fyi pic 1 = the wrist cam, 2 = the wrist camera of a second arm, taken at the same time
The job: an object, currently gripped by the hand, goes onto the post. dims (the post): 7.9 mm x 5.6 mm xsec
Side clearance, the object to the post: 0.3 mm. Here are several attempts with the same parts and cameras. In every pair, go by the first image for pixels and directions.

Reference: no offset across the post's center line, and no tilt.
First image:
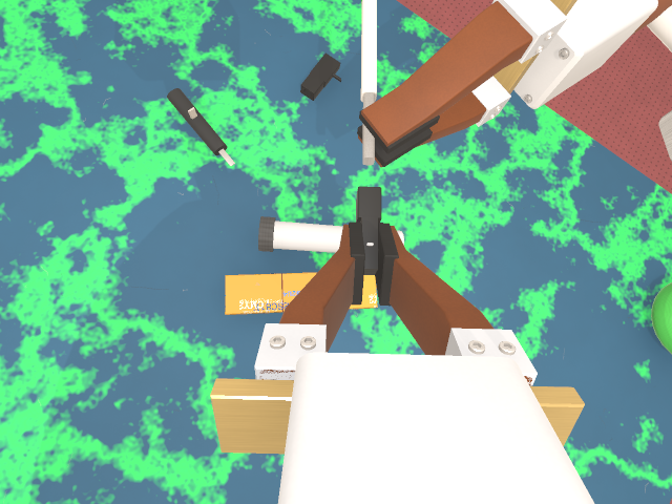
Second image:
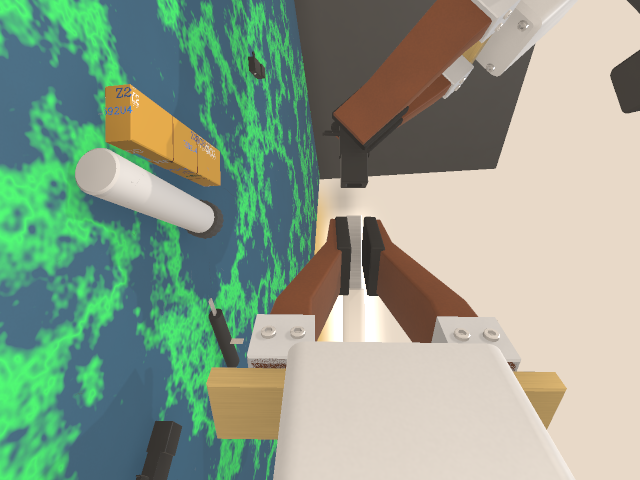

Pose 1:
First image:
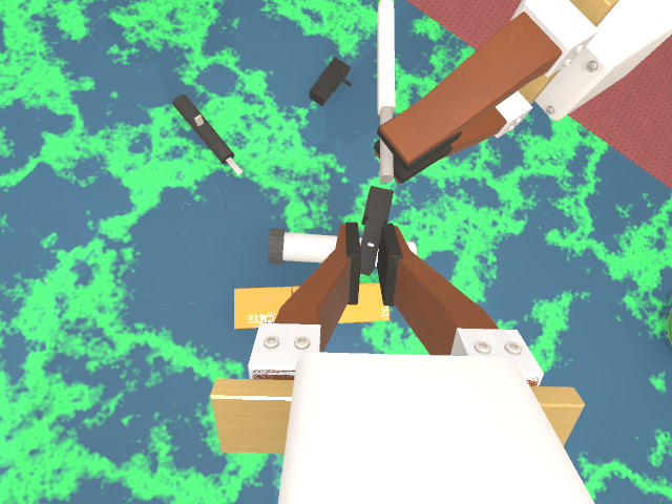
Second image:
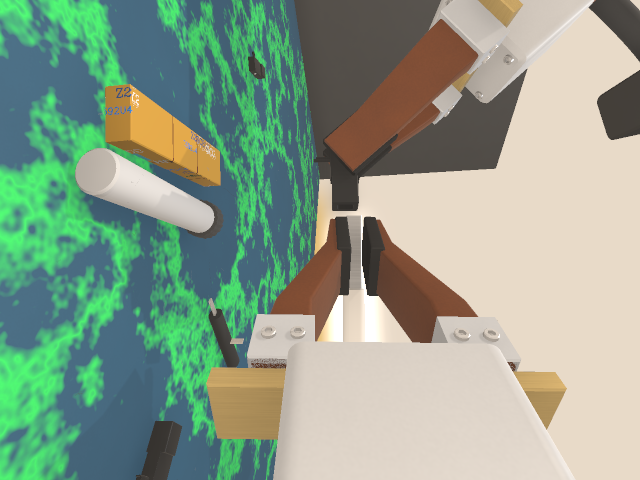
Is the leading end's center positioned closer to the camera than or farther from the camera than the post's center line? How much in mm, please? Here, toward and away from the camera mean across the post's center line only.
Farther, 4 mm
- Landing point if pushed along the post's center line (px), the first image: (380, 182)
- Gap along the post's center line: 5 mm

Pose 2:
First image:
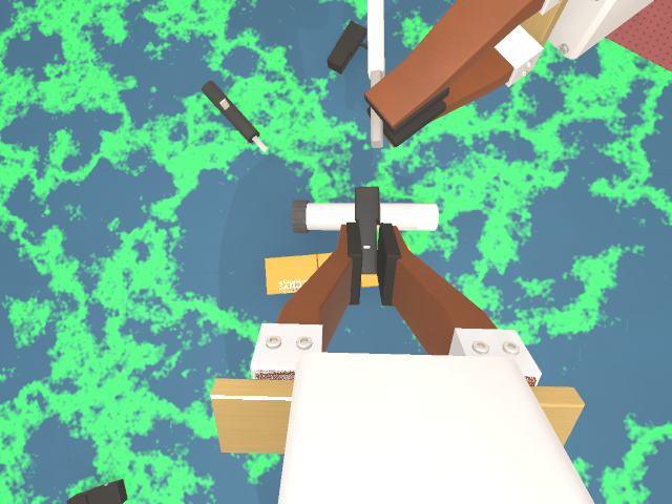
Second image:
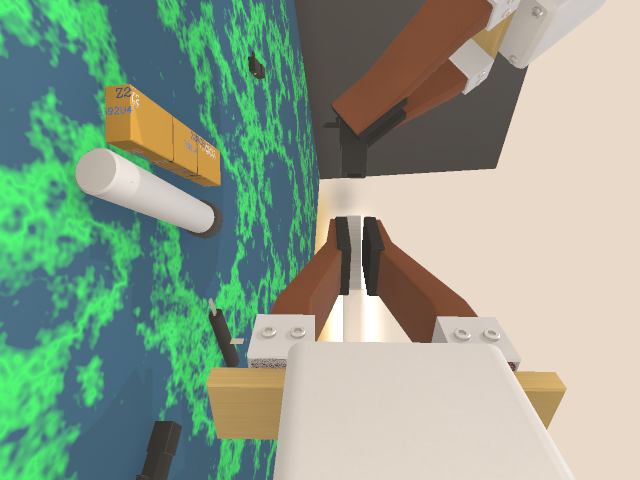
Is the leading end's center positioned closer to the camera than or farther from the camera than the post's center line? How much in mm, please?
0 mm
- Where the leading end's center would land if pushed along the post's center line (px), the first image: (367, 144)
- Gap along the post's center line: 23 mm

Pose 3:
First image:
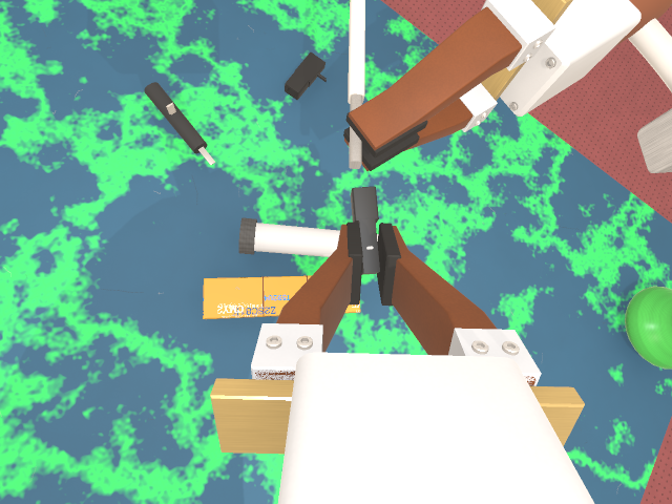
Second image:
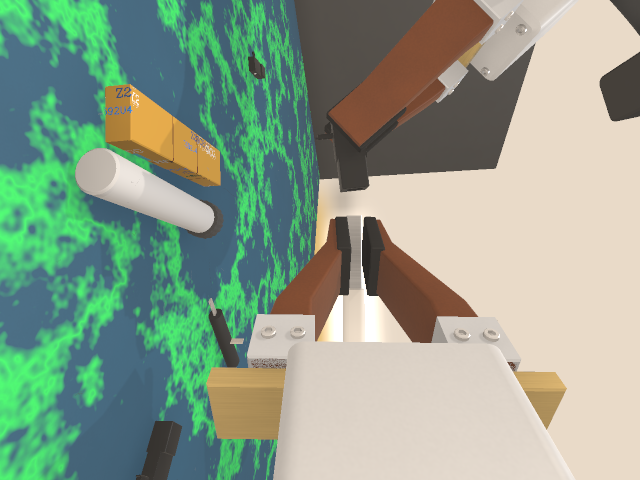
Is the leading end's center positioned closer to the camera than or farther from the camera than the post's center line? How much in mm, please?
Farther, 1 mm
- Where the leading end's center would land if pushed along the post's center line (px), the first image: (362, 165)
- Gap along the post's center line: 13 mm
